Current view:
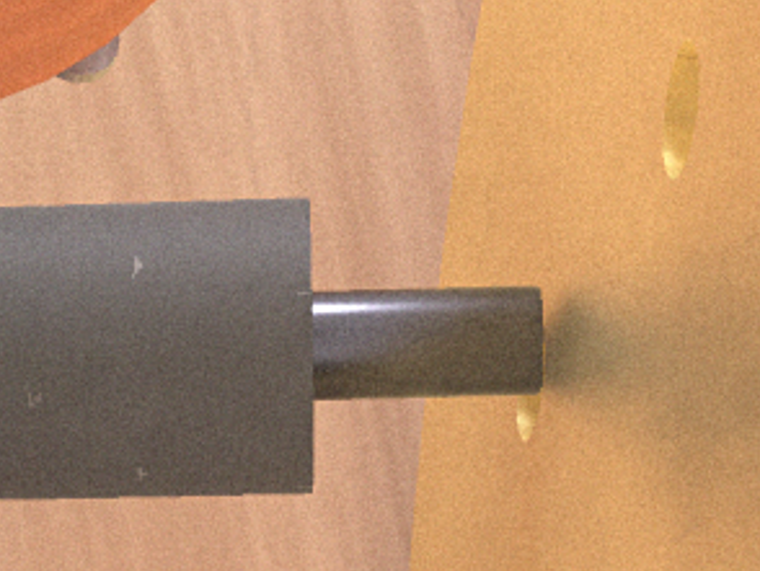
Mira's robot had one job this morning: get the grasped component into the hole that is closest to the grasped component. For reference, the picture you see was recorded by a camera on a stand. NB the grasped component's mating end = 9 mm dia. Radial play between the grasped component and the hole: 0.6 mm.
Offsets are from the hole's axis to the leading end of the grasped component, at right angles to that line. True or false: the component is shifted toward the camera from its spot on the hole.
True

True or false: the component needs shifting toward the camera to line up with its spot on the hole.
False

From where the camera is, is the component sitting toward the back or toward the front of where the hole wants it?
front

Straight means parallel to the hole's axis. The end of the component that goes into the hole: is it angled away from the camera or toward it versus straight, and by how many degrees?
Toward the camera, 8°

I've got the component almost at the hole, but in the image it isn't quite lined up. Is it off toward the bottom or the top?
top

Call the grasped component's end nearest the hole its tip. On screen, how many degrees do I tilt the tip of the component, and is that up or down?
6°, down

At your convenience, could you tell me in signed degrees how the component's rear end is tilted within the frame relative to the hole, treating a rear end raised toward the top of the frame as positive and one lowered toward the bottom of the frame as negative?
-6°
